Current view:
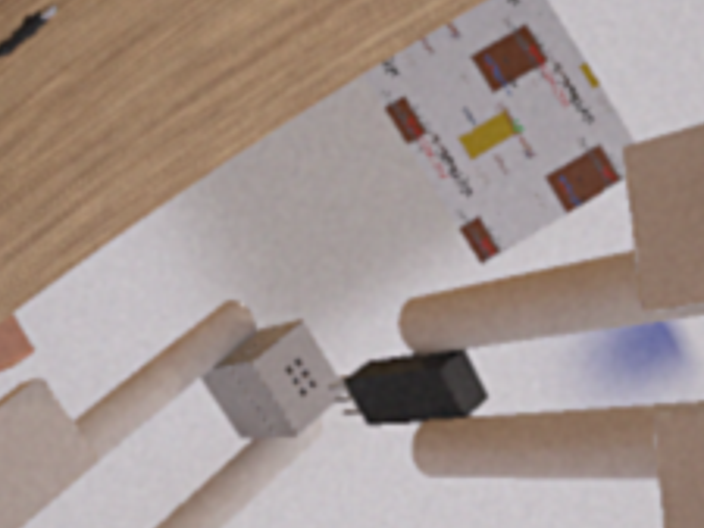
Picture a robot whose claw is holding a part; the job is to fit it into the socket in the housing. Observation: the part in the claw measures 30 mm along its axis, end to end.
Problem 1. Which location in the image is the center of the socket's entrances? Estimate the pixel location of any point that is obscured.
x=300, y=377
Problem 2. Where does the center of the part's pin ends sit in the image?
x=342, y=395
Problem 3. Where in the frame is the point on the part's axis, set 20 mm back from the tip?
x=418, y=388
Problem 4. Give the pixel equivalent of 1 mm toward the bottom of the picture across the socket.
5.3
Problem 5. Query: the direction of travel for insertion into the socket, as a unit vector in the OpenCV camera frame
[-0.63, 0.07, 0.77]
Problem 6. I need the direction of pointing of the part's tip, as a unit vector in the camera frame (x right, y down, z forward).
[-0.63, 0.07, 0.77]
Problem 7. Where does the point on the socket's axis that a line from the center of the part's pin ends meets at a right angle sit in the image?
x=376, y=366
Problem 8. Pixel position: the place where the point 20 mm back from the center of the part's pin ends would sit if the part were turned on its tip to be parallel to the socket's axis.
x=418, y=388
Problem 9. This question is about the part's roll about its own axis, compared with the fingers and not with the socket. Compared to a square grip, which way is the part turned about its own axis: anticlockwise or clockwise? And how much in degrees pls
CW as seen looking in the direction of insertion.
Can't tell exactly from this view: probably between 21.0° anticlockwise and 50.0° anticlockwise. I'd look again from closer, or from another side.
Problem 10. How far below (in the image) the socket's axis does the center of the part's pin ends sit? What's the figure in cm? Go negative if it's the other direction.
0.42
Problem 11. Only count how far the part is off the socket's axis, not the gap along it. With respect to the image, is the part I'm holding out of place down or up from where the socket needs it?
down
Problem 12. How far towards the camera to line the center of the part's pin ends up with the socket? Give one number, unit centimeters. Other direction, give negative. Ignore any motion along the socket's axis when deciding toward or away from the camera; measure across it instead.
-0.77
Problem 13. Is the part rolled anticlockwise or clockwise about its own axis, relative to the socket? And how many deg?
Can't tell exactly from this view: somewhere between 25.0° clockwise and 3.0° anticlockwise. A closer look or another angle would help.
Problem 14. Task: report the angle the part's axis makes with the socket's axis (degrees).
0.0
